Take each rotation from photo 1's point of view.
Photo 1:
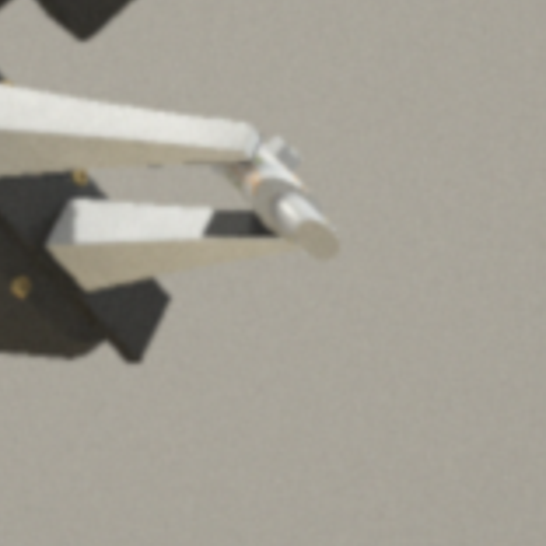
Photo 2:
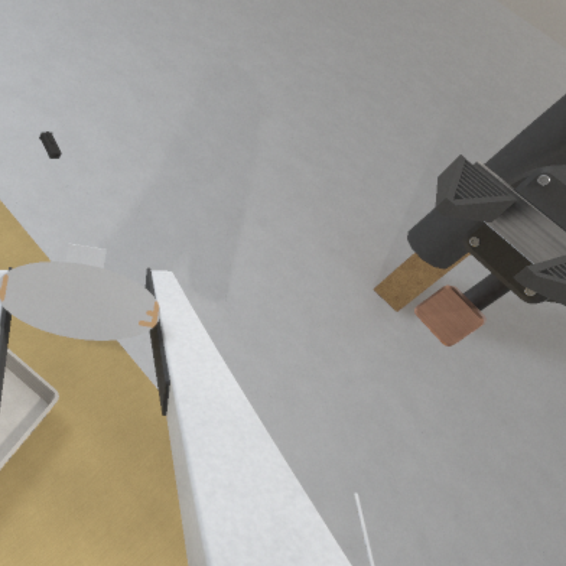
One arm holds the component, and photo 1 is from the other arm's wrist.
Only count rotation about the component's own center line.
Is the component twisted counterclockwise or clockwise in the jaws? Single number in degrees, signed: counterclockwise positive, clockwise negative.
9
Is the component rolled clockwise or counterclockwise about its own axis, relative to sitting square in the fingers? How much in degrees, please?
9° counterclockwise
